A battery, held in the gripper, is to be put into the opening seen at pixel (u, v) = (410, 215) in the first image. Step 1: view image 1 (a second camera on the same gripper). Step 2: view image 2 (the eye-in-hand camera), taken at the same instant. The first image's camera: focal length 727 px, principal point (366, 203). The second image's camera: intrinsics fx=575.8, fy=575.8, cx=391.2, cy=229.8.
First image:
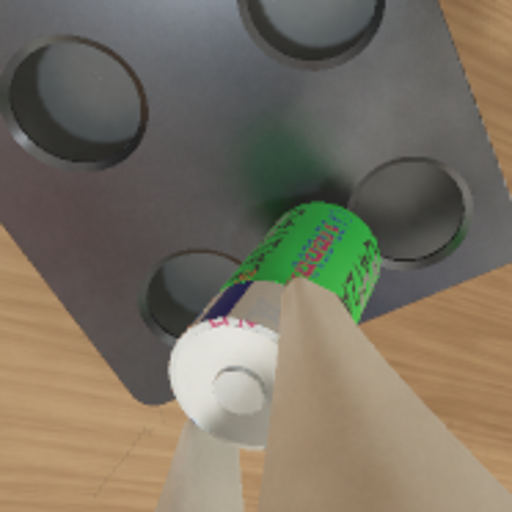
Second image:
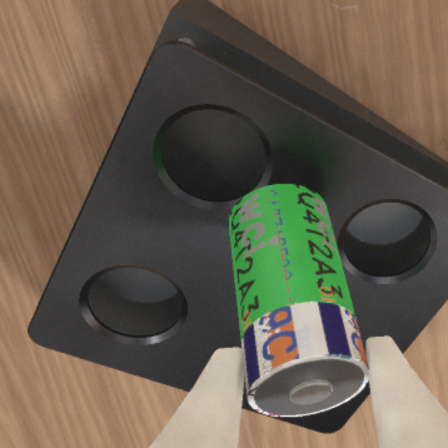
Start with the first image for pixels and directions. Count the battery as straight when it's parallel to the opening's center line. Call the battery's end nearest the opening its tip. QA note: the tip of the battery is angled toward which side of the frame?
Right

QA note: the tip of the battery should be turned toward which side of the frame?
Left

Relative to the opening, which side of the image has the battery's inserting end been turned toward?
Right

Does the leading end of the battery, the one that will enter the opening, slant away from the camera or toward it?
away

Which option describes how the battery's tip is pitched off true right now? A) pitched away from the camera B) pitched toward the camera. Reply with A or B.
A

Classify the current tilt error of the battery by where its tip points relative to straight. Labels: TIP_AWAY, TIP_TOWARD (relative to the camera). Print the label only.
TIP_AWAY

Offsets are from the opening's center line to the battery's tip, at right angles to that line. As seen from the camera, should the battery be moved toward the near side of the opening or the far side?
near

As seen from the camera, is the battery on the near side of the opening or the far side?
far

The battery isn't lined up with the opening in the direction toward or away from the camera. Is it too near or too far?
Too far

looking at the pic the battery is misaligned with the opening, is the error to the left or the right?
to the left

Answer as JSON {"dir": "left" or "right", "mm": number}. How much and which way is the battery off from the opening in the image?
{"dir": "left", "mm": 21}

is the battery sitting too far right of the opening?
no
